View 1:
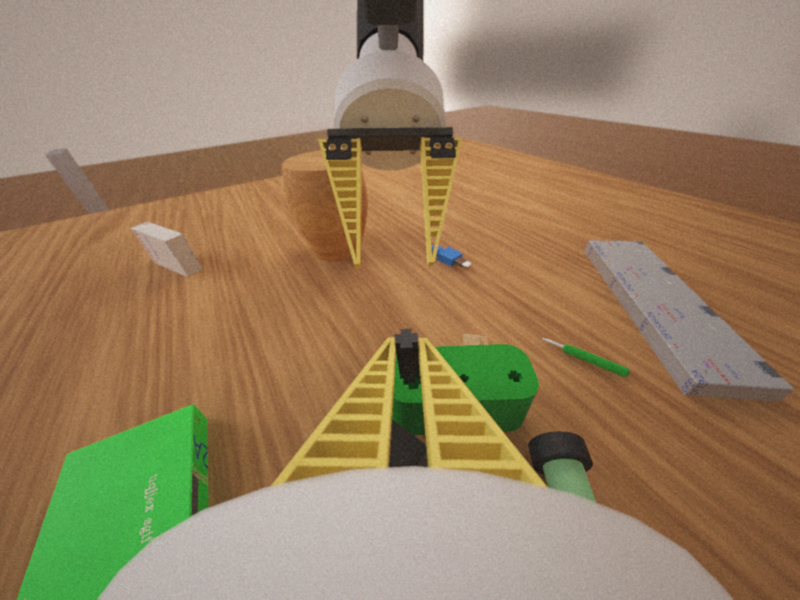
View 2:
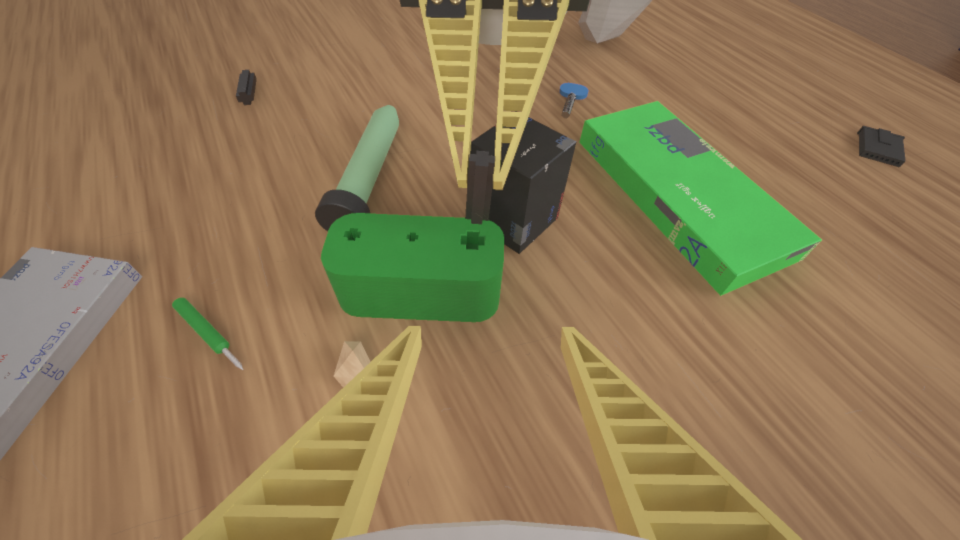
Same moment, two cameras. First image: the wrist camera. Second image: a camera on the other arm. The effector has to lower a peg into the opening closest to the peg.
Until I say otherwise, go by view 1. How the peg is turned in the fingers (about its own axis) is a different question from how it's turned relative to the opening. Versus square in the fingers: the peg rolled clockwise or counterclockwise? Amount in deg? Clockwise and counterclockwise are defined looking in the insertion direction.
2° counterclockwise
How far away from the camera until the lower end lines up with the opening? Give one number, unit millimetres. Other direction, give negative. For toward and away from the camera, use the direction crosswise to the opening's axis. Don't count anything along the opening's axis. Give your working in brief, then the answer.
View 1: lower end at (410, 373), opening at (413, 379)
View 2: lower end at (476, 216), opening at (472, 239)
Let g be the gap along the axis, d the offset away from view 1's camera, and s the offset to the right in view 1
s ≈ -1.6 mm
In view 1 it looks 2.9 mm out along the axis: 0.57 g + 0.82 d + 0.01 s = 2.9
In view 2 it looks 10.1 mm out along the axis: 0.65 g - 0.76 d + 0.04 s = 10.1
Solving: g = 10.9 mm, d = -4.0 mm
=> +4.0
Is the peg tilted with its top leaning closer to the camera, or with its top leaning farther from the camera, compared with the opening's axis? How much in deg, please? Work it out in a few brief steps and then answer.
If it were straight, the peg would be seen about 36° from end-on
It's seen about 31° from end-on
Its top leans 36 - 31 = 5° closer to the camera, so its lower end points farther from the camera
=> 5° closer
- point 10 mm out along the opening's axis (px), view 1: (413, 368)
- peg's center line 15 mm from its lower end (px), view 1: (408, 356)
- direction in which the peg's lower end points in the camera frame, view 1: [0.08, 0.70, 0.71]
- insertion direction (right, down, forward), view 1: [0.04, 0.77, 0.64]
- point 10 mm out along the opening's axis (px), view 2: (472, 224)
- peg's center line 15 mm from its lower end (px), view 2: (479, 188)
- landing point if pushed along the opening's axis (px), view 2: (476, 233)
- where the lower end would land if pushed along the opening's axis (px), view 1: (410, 386)
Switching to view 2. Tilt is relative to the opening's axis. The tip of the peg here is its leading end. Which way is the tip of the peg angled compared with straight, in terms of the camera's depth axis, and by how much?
Toward the camera, 5°
